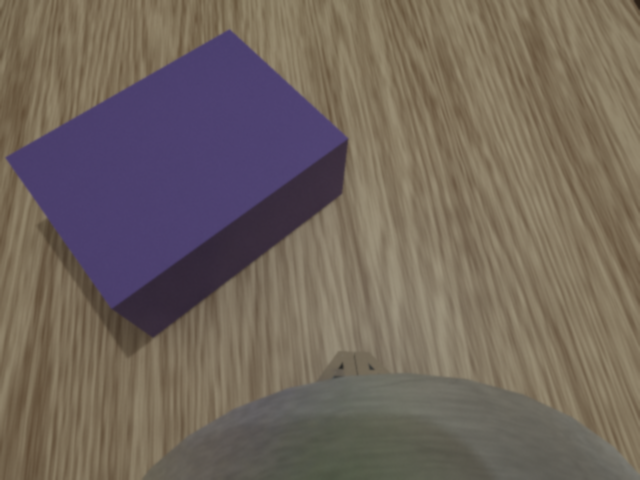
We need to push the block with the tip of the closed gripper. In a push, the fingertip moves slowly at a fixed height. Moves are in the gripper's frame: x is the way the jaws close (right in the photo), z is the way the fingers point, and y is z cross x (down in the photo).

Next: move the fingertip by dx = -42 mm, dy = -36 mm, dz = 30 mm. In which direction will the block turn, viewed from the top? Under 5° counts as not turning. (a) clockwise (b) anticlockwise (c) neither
c
